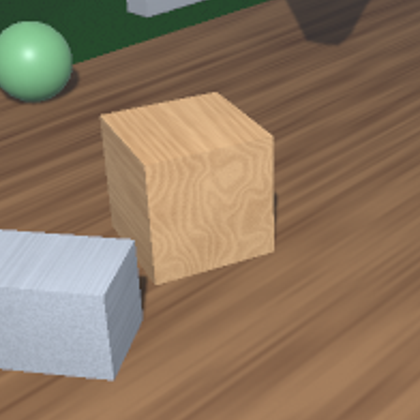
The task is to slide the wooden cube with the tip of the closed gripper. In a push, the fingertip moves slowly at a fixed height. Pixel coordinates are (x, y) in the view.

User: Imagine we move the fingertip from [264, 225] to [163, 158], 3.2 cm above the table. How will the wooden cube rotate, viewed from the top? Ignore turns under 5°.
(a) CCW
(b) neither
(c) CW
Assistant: c
